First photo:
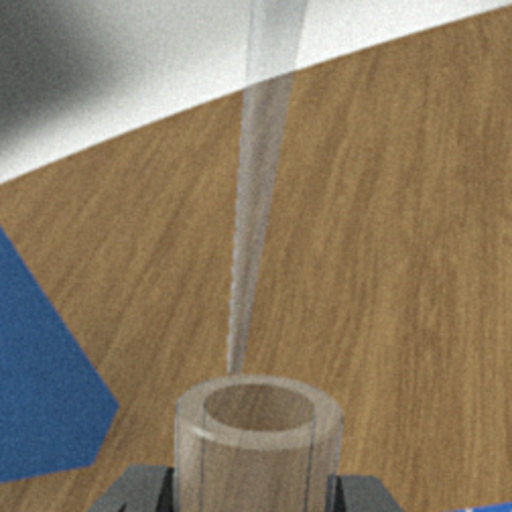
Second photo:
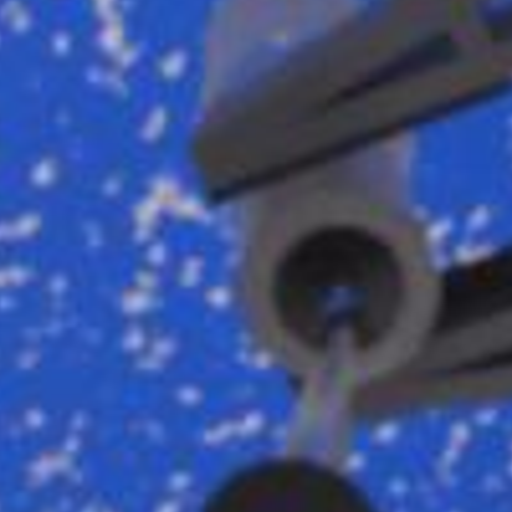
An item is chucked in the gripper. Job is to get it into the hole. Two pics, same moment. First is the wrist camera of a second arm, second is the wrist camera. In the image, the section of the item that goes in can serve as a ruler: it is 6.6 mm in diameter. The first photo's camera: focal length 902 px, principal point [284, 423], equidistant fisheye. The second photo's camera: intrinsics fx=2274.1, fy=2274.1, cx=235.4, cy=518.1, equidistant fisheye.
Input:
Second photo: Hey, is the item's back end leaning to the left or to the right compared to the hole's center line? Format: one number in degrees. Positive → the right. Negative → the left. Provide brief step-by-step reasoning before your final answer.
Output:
Tip at [344, 333]
30 mm back along its center line: [315, 446]
If it were straight, that would be at [366, 451]
The difference has a component of 51.0 px to the left
At about 14.77 px/mm, that's 51.0 / 14.77 = 3.5 mm
Its back end leans asin(3.5 / 30) = 7° that way, so its tip points to the right
Final answer: -7
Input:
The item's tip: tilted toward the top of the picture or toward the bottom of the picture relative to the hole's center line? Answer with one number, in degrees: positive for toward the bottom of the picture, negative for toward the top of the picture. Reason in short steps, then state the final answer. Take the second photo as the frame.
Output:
Tip at [344, 333]
30 mm back along its center line: [315, 446]
If it were straight, that would be at [366, 451]
The difference has a component of 4.0 px toward the top of the picture
At about 14.05 px/mm, that's 4.0 / 14.05 = 0.3 mm
Its back end leans asin(0.3 / 30) = 1° that way, so its tip points toward the bottom of the picture
Final answer: 1
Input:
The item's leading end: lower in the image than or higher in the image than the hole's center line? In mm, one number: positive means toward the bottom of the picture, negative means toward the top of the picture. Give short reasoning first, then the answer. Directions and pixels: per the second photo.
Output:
Tip at [344, 333], hole at [339, 289]
Gap along the axis ≈ 3.1 mm
Pushed straight in, it lands at [342, 323]
Its miss has a component of 33.9 px toward the bottom of the picture
Scale that way ≈ 11.89 px/mm
Offset = 33.9 / 11.89 = 2.9 mm
Final answer: 2.9
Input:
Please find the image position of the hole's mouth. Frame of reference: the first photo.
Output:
[259, 406]
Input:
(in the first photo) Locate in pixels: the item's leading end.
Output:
[233, 372]
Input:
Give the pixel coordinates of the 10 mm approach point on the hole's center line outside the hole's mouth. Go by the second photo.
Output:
[345, 321]
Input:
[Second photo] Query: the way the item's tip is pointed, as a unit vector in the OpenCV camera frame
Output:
[0.11, -0.33, 0.94]
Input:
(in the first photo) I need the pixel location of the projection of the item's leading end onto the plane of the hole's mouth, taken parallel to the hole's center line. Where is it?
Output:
[232, 401]
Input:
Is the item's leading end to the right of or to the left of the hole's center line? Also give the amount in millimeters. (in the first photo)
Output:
2.7 mm left
